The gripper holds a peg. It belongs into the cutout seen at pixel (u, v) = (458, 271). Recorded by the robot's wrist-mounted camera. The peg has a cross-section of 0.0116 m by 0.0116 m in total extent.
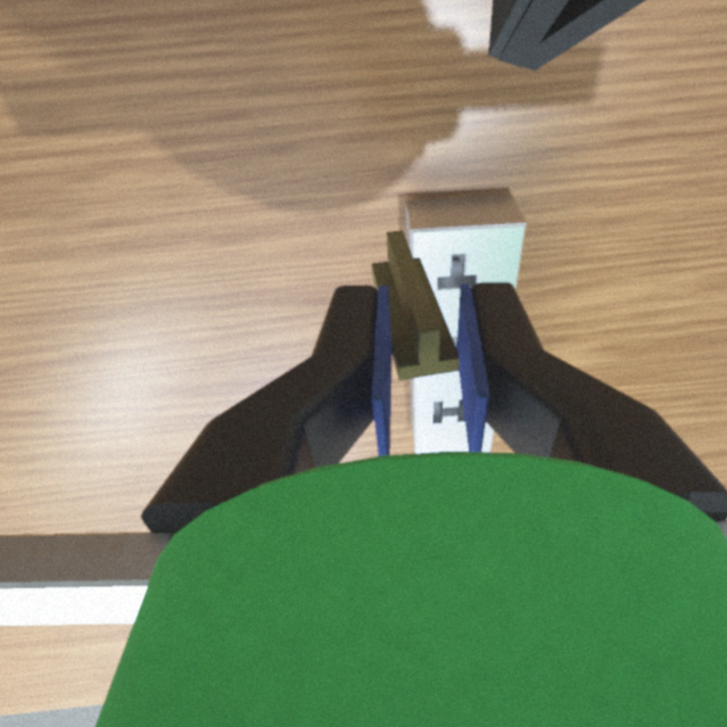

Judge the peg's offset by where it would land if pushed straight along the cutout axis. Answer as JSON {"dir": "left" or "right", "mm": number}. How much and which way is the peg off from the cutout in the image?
{"dir": "left", "mm": 15.1}

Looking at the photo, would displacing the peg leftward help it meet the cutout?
No

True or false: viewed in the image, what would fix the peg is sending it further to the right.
True

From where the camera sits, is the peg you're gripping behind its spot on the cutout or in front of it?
In front

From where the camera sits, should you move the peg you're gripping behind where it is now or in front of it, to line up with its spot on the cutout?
Behind

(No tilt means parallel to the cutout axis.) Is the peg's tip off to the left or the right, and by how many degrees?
The left, 7°

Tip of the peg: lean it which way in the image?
Right
